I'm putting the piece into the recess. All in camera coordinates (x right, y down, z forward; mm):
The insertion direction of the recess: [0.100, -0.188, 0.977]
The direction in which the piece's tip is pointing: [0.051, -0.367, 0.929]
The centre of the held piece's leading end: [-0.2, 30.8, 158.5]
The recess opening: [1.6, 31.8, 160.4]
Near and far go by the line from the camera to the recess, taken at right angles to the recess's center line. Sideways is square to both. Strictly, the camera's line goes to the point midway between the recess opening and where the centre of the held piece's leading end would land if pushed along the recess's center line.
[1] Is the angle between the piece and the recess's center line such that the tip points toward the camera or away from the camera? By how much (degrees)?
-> toward, 10 degrees
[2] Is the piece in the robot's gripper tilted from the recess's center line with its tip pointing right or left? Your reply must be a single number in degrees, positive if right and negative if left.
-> -5
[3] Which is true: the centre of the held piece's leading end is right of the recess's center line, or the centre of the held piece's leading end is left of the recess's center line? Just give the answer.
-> left
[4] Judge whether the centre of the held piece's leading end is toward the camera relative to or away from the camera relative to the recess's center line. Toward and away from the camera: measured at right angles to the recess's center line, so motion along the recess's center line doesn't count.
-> toward
